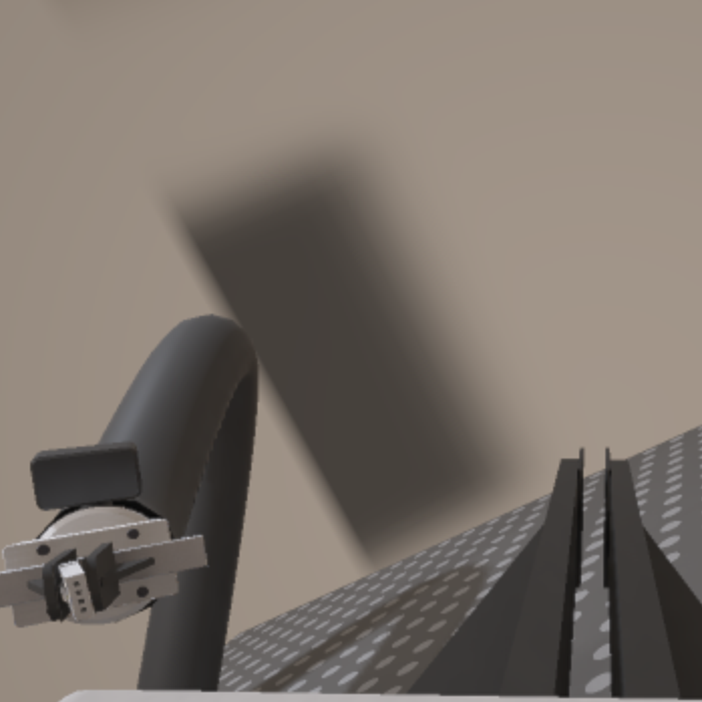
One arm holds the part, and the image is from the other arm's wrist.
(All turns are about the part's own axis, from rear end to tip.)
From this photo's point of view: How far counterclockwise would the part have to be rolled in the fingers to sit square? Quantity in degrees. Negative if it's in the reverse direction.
-4
